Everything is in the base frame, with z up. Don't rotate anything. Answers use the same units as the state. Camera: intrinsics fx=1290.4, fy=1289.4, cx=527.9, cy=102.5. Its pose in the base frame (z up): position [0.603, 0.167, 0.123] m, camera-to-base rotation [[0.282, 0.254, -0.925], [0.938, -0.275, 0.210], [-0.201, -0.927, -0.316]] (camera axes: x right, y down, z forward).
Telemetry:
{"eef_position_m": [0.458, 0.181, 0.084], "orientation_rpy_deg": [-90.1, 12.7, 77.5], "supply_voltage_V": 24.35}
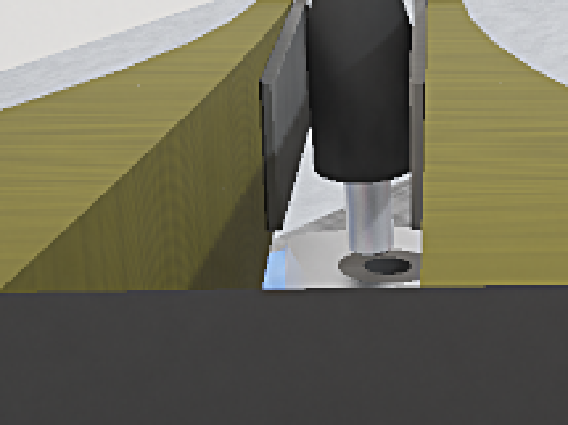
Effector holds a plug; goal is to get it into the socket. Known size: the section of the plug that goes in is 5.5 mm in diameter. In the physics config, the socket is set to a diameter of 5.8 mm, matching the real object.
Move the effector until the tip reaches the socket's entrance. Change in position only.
[0.000, 0.001, -0.002]
